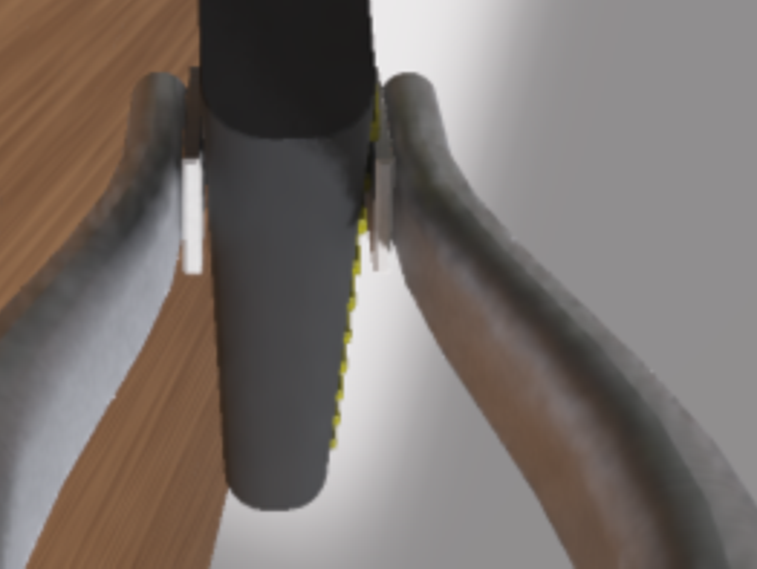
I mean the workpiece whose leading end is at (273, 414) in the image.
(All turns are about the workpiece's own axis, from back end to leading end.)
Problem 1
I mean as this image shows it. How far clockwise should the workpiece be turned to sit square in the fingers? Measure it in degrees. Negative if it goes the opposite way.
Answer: 1.7
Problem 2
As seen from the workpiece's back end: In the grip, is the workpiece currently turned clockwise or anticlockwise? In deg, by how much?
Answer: anticlockwise, 1.7°
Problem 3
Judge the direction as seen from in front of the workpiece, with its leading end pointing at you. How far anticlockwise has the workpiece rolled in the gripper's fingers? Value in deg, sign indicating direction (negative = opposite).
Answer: -1.7
